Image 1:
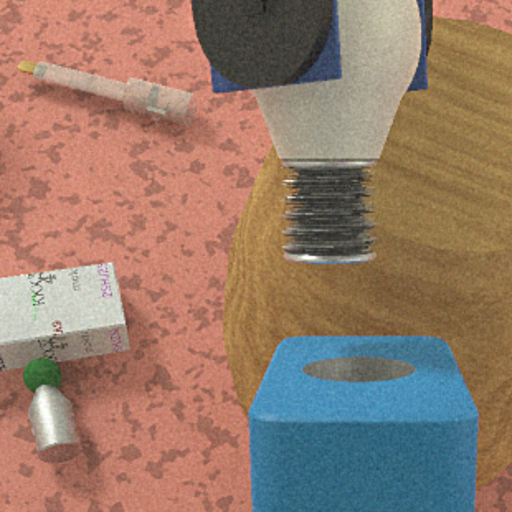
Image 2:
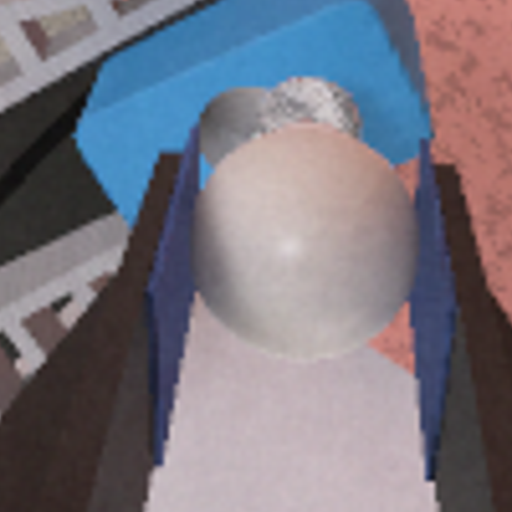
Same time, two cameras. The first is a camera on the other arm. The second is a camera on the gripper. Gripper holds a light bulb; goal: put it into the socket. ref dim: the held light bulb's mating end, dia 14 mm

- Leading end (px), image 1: (330, 259)
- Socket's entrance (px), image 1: (358, 368)
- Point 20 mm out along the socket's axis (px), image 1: (358, 219)
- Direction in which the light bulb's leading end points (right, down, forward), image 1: [0.00, 0.96, 0.28]
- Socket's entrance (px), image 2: (249, 135)
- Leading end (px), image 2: (308, 122)
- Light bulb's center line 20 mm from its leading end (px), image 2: (305, 198)
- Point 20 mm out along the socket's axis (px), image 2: (241, 205)
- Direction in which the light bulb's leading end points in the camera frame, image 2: [0.01, -0.55, 0.83]
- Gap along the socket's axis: 13.6 mm
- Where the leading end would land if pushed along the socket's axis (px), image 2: (309, 79)
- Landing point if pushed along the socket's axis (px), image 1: (331, 351)
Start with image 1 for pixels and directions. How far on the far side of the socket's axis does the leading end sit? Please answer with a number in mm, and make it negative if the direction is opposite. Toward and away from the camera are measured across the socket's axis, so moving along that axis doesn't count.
11.7
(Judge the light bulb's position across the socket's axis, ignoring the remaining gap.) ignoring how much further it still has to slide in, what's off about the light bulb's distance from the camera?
it's too far
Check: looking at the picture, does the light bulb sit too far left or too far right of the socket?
Too far left
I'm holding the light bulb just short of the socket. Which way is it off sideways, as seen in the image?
Left.
